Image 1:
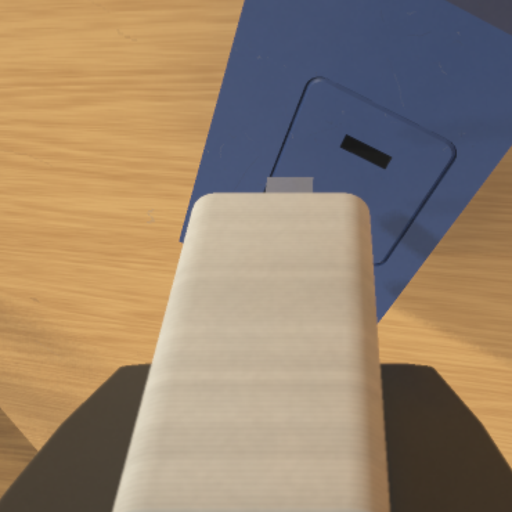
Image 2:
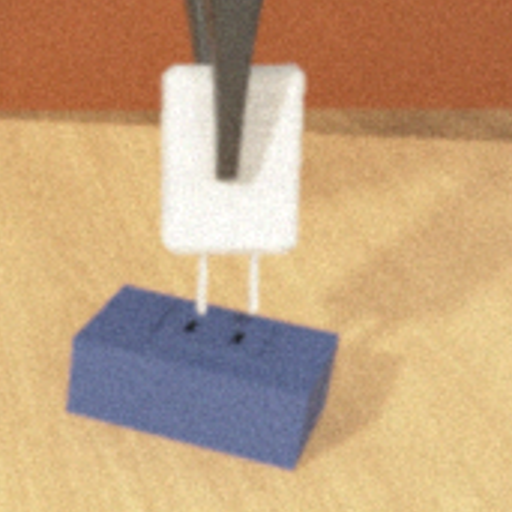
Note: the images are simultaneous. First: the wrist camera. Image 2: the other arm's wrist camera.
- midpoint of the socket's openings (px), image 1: (349, 182)
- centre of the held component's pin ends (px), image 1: (292, 217)
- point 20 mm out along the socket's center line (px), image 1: (312, 274)
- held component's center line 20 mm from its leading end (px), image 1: (285, 313)
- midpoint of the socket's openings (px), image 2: (214, 332)
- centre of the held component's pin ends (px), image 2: (226, 311)
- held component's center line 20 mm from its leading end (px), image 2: (228, 230)
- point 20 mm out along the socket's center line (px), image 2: (225, 258)
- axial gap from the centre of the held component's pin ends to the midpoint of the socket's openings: 0.0086 m
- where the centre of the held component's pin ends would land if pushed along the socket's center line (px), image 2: (221, 343)
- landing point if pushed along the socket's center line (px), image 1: (309, 181)

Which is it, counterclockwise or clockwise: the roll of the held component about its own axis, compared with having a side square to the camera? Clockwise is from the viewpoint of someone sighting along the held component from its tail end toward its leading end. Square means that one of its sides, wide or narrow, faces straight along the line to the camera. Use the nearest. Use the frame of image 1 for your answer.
counterclockwise

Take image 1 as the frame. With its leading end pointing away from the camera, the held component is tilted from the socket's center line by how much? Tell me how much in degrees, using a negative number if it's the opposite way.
10

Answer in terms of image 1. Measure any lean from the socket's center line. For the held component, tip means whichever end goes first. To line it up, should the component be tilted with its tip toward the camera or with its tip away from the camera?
Tilt it 10° with its tip toward the camera.

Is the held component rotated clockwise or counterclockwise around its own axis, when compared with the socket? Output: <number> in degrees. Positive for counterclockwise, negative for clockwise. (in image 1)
22

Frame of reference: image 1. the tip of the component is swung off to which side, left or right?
left

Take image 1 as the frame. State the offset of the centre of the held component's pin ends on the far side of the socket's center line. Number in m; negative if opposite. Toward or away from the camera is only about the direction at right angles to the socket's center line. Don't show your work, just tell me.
0.0032

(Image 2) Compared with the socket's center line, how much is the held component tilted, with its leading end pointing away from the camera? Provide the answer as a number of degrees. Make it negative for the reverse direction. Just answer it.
-14

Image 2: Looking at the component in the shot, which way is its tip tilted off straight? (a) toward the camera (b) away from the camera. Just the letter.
a
